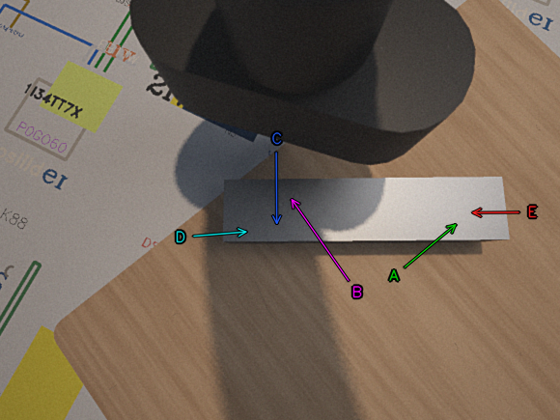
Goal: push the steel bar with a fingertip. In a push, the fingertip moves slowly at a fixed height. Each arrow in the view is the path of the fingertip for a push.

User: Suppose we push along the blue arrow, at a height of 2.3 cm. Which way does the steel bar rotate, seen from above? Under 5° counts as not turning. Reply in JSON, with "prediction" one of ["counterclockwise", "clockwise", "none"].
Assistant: {"prediction": "counterclockwise"}
